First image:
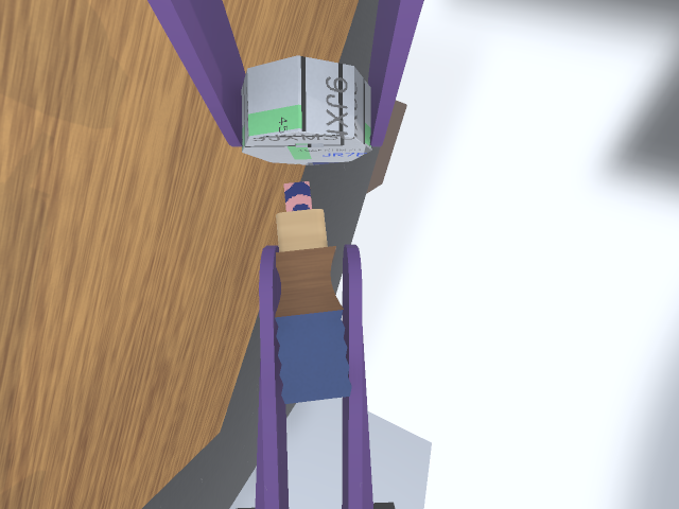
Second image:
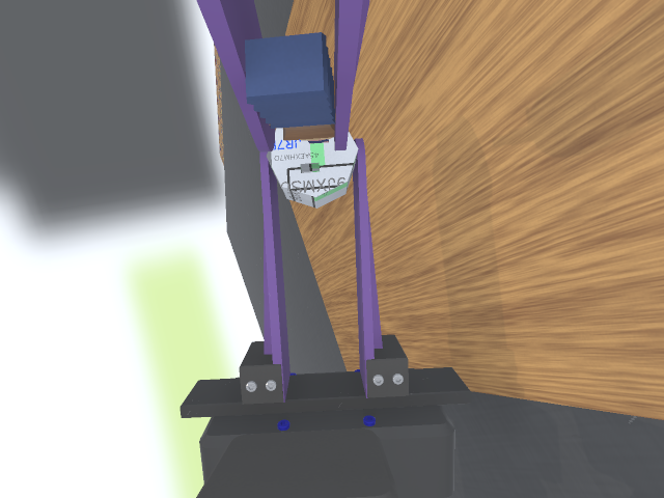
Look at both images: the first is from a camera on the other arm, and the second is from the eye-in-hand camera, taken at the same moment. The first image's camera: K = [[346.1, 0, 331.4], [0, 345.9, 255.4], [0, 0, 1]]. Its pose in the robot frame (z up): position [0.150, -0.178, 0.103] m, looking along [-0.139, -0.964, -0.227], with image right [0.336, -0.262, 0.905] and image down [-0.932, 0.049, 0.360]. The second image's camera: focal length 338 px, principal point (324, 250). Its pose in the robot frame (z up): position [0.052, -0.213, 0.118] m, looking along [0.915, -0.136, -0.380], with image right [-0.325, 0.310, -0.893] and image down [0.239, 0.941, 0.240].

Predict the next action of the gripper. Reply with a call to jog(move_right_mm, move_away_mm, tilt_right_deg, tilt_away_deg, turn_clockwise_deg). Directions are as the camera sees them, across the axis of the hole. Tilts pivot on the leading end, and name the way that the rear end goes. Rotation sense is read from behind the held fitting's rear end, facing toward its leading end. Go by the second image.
jog(-4.3, -6.9, 7, 12, -3)
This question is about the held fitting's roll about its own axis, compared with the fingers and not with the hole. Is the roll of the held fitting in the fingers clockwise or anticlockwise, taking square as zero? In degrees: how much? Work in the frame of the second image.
2° anticlockwise
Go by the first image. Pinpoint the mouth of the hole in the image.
(309, 145)
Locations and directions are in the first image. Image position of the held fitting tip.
(296, 184)
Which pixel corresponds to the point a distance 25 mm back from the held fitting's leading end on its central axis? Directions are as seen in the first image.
(306, 276)
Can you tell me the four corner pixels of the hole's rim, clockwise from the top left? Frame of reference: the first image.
(294, 143), (323, 143), (323, 147), (296, 147)
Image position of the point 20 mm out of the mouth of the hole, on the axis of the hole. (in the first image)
(310, 226)
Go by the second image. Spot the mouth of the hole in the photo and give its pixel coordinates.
(310, 167)
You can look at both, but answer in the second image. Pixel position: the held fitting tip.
(318, 138)
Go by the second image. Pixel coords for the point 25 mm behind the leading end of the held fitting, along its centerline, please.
(307, 115)
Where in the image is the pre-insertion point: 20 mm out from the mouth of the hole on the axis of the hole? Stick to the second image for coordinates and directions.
(306, 143)
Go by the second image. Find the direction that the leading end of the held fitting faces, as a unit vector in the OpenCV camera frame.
[0.11, -0.07, 0.99]
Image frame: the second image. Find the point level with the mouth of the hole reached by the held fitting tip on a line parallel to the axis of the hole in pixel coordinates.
(319, 149)
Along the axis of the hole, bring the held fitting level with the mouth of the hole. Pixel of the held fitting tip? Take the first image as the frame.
(296, 152)
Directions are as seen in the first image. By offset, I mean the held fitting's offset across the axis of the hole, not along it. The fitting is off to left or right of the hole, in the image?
Left
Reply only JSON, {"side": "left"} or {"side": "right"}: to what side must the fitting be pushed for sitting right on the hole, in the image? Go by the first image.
{"side": "right"}
